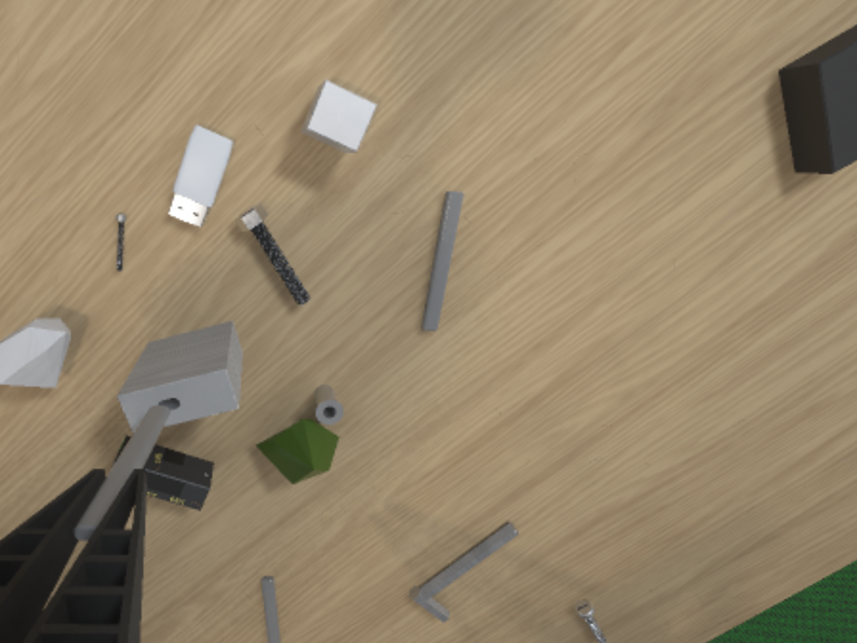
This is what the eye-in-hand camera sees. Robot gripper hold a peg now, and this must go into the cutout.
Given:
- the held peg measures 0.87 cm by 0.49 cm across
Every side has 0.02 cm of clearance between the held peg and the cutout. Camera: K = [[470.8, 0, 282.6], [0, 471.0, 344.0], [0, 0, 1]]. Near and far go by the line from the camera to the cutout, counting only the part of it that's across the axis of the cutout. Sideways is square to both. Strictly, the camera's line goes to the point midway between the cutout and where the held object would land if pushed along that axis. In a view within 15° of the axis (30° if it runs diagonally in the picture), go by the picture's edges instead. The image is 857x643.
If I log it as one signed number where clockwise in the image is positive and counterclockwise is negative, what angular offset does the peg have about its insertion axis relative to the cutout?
14°

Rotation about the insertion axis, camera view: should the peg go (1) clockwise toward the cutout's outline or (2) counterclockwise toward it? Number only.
2

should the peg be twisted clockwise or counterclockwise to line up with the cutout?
counterclockwise

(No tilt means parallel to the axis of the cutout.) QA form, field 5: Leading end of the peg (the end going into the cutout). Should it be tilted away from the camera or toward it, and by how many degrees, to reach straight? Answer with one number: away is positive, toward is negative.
-2°

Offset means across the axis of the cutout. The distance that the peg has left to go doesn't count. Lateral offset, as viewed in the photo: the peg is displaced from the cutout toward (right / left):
Left

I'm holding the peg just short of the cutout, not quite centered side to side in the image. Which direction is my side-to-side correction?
Rightward.

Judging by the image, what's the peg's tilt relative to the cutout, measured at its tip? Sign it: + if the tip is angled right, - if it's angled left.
4°

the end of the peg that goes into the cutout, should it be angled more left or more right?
left

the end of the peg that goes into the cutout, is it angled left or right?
right
